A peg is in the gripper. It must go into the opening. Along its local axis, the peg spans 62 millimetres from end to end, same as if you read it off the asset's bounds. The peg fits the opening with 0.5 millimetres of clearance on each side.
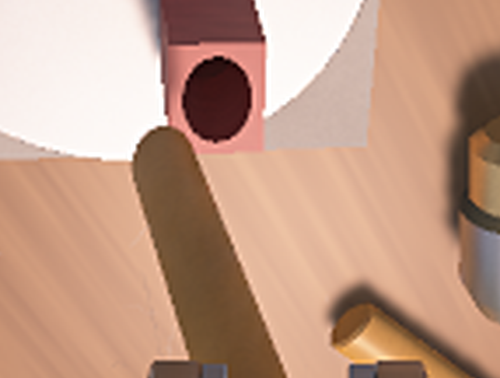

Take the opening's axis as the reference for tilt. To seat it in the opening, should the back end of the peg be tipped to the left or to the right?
left
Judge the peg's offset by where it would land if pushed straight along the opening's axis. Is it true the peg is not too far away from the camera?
No
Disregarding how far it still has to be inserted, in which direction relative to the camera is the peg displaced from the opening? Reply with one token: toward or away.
away
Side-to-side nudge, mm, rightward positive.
7.5 mm
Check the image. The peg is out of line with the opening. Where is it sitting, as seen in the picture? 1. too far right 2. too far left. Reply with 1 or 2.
2
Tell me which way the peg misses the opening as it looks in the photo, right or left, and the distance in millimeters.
Left, 7.5 millimeters
